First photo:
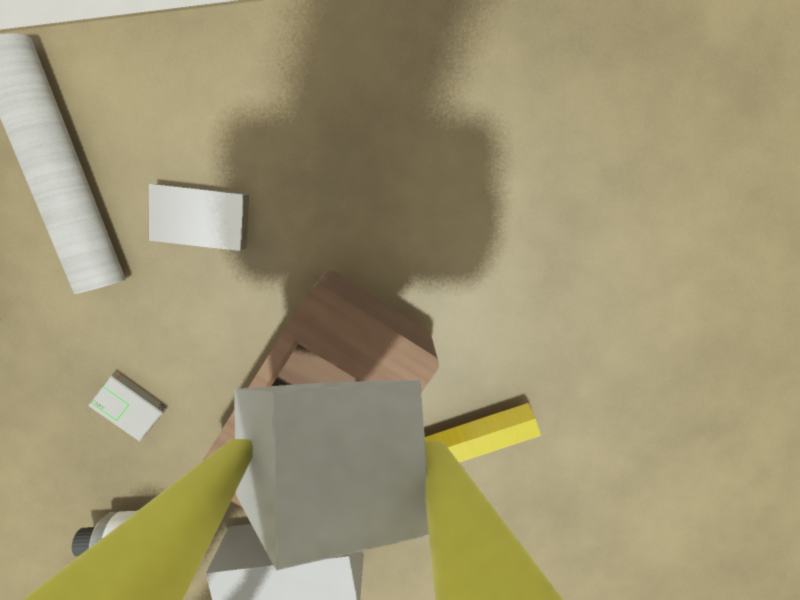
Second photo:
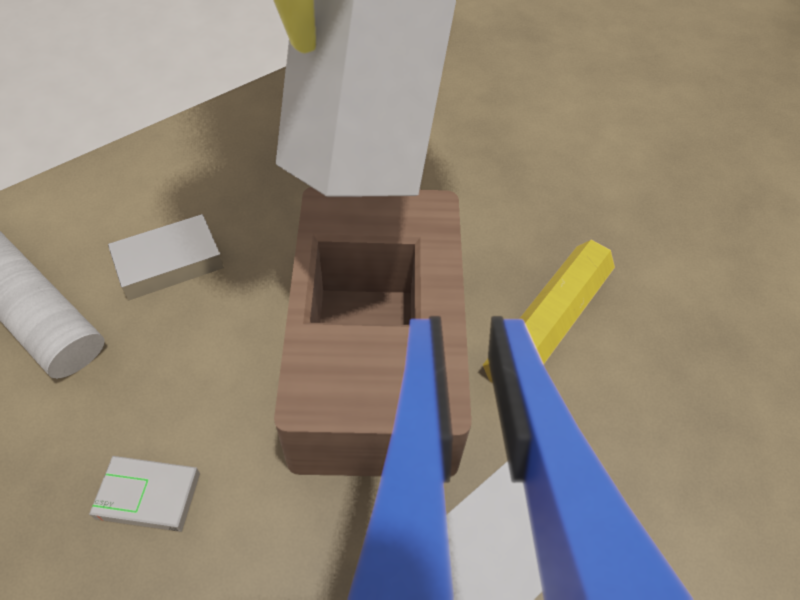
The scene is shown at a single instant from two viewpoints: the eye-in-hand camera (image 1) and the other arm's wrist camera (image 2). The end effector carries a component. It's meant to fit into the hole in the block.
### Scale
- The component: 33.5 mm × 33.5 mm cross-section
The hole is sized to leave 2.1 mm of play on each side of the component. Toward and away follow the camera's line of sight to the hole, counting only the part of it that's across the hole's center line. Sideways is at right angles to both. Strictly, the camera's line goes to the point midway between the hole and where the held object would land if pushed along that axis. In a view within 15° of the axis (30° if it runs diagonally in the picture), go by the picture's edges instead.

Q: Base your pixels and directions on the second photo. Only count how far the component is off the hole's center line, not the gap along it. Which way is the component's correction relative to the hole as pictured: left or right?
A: Right
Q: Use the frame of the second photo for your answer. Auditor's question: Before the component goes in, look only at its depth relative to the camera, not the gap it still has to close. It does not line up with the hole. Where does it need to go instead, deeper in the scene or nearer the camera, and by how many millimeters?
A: Nearer the camera, 7 mm
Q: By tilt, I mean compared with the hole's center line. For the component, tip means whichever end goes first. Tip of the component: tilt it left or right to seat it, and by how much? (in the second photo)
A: Right by 10°
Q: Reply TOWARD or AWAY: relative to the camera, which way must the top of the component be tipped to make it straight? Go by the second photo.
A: TOWARD
